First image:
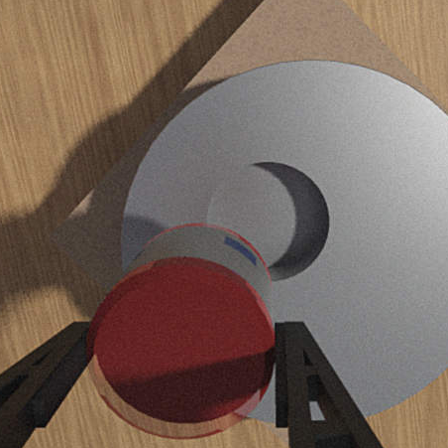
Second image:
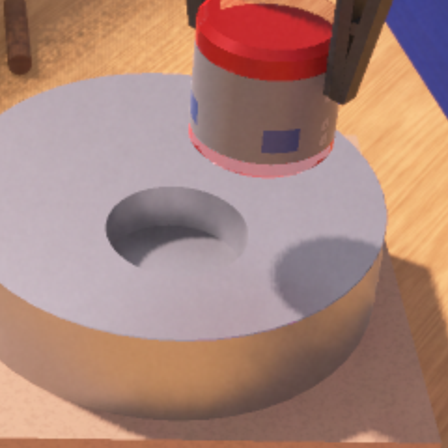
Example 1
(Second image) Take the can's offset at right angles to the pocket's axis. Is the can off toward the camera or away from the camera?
toward the camera
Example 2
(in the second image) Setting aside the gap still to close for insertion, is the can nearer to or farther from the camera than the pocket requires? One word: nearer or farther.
nearer
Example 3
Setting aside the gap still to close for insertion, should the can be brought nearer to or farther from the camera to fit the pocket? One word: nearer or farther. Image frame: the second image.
farther
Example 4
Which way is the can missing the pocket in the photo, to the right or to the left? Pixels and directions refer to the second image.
It's missing it to the right.
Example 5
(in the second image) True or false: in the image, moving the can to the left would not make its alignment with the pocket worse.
True
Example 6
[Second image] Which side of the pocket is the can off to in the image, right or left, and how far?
Right, 18.9 mm
